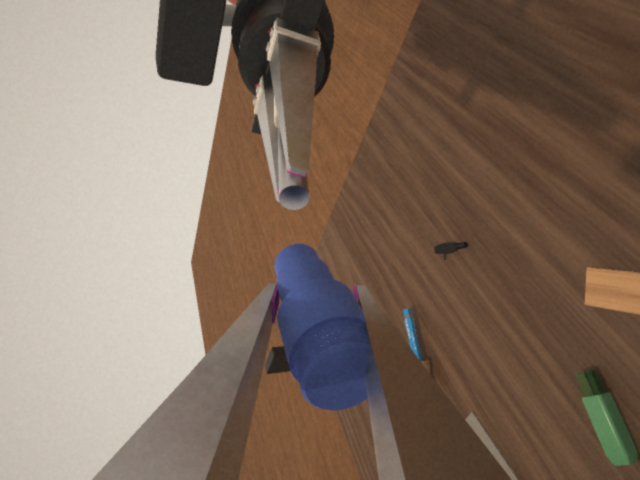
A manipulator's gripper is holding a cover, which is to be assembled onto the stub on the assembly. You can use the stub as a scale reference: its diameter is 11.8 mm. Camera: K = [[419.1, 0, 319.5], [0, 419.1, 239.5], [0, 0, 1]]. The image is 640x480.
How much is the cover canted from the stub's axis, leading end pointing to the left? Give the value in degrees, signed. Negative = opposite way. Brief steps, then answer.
Leading end at (296, 263)
50 mm back along its center line: (334, 355)
If it were straight, that would be at (304, 390)
The difference has a component of 31.8 px to the right
At about 3.64 px/mm, that's 31.8 / 3.64 = 8.7 mm
Its tail end leans asin(8.7 / 50) = 10° that way, so its leading end points to the left
Answer: 10
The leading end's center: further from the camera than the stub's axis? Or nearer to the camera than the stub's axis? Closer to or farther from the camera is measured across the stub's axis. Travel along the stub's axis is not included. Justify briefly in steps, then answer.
Leading end at (296, 263), stub at (294, 197)
Gap along the axis ≈ 22.1 mm
Pushed straight on, it lands at (294, 224)
Its miss has a component of 26.2 px further from the camera
Scale that way ≈ 1.96 px/mm
Offset = 26.2 / 1.96 = 13.4 mm
Answer: further
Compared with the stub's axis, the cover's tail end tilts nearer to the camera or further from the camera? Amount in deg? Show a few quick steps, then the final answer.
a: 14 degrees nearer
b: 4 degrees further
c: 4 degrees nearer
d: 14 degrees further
If it were straight, the cover would be seen about 46° from end-on
It's seen about 32° from end-on
Its tail end leans 46 - 32 = 14° nearer to the camera, so its leading end points further from the camera
Answer: a
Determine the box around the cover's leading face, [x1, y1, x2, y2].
[274, 243, 318, 282]
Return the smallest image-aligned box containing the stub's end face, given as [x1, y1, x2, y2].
[279, 185, 309, 209]
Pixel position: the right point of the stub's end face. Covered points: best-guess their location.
(309, 197)
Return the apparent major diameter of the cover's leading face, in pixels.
45 px
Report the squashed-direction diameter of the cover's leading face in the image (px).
38 px
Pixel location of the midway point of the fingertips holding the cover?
(316, 293)
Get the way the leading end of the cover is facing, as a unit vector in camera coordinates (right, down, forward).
[-0.25, -0.45, 0.86]
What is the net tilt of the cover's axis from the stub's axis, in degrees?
18 degrees
